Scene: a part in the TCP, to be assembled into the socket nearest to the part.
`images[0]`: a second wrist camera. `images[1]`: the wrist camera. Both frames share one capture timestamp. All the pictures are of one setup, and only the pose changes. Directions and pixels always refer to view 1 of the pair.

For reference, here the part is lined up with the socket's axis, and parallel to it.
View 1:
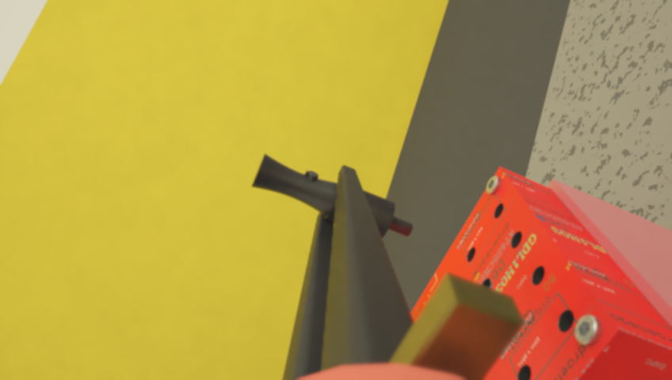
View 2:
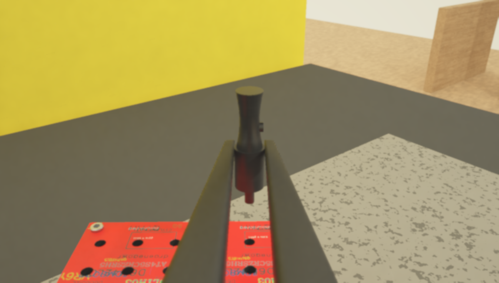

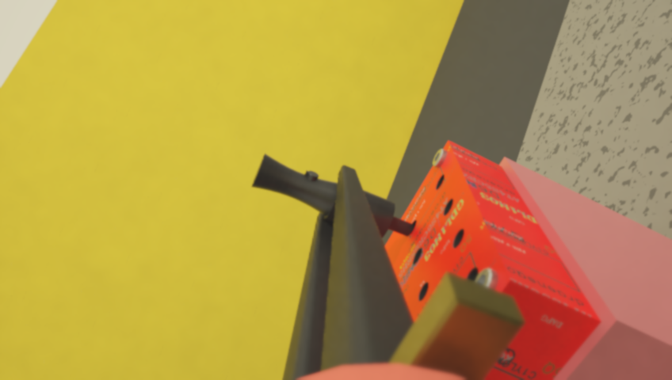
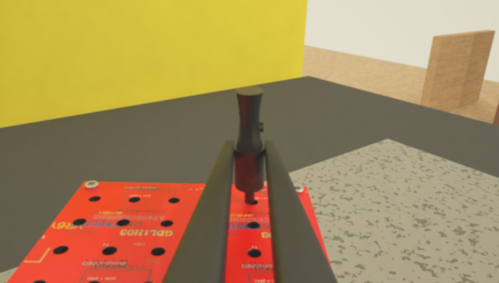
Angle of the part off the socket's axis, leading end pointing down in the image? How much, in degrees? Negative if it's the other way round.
-3
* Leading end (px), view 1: [409, 230]
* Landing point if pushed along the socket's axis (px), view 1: [410, 230]
